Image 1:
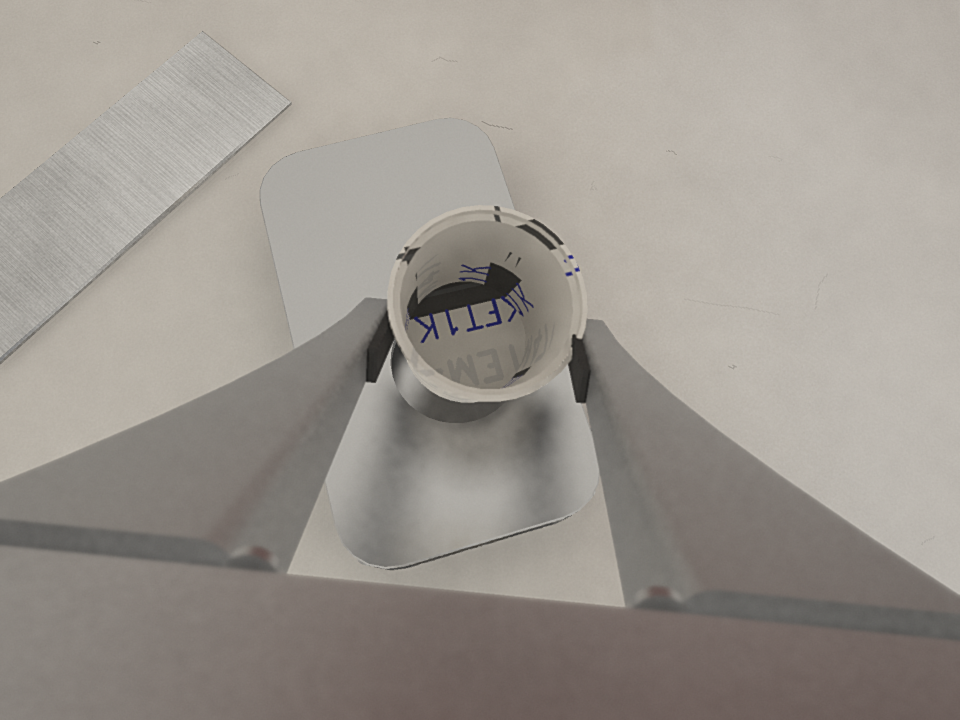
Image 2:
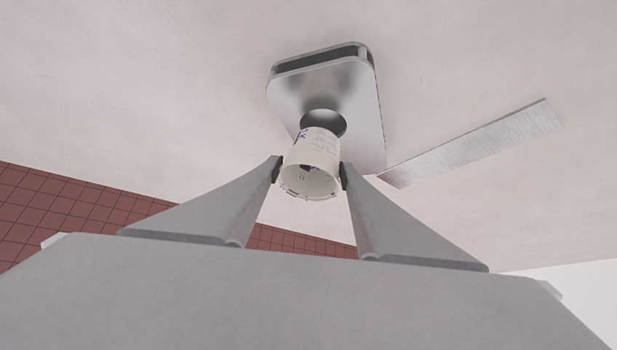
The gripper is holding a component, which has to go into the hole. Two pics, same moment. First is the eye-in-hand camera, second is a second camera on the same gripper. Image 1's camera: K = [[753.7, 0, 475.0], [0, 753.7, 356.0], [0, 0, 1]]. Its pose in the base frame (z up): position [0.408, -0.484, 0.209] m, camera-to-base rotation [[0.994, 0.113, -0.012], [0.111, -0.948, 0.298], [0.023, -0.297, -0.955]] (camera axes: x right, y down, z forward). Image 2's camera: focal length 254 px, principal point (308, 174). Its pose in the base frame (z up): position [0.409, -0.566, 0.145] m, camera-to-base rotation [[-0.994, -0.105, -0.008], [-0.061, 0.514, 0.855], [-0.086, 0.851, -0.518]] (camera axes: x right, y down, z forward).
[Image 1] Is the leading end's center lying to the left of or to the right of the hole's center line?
right
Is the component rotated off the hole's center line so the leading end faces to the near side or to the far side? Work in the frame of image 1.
far side
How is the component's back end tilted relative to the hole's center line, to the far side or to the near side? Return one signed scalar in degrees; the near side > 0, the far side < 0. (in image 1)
5.3
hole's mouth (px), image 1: (456, 358)
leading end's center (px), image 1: (466, 339)
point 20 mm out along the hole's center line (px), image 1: (456, 334)
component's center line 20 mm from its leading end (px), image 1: (478, 319)
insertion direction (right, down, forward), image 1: [-0.02, 0.30, 0.95]
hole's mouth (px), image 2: (322, 126)
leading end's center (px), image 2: (318, 143)
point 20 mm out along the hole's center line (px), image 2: (321, 148)
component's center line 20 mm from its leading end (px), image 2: (312, 165)
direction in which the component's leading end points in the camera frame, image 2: [0.21, -0.79, 0.58]
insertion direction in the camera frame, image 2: [0.09, -0.85, 0.52]
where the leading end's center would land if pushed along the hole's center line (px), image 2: (319, 126)
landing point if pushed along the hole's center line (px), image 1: (465, 358)
